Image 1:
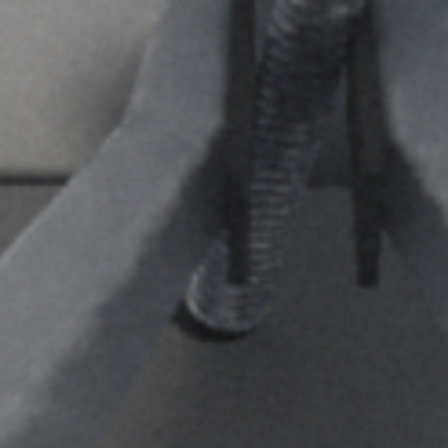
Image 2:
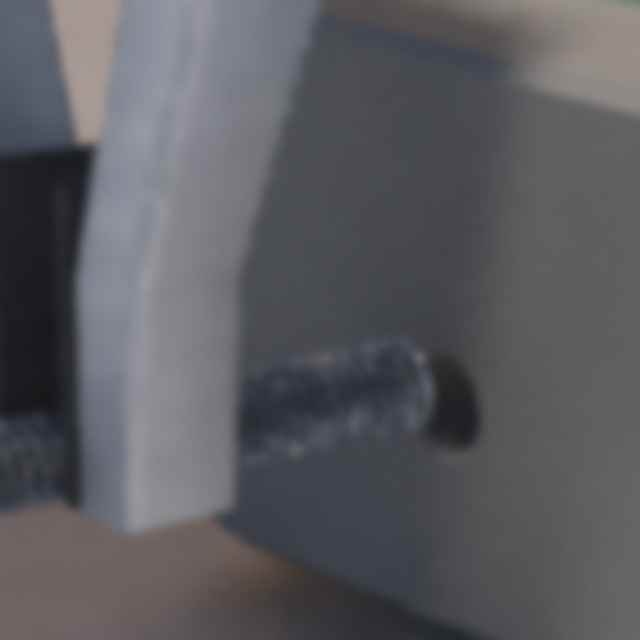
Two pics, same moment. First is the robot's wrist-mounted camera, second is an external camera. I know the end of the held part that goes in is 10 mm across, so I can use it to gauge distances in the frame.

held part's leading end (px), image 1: (224, 306)
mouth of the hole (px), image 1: (217, 308)
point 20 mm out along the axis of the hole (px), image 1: (215, 182)
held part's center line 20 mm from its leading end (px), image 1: (266, 172)
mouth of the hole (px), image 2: (443, 406)
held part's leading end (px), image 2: (413, 381)
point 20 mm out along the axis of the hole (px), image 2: (293, 440)
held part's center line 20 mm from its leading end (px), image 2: (237, 418)
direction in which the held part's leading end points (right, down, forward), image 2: [0.81, -0.21, 0.55]
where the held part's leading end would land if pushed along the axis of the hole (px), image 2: (437, 376)
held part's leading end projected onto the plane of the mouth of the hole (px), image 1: (225, 326)
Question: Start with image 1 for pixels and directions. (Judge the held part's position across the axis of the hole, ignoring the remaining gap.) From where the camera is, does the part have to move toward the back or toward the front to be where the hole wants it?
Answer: back
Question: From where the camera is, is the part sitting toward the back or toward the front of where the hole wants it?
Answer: front
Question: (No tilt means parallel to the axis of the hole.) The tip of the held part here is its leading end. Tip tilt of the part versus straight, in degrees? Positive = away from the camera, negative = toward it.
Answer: -5°
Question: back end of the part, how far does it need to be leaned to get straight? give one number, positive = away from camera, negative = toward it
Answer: -5°
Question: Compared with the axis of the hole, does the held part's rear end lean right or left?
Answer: right
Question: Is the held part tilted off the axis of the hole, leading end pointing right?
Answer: no
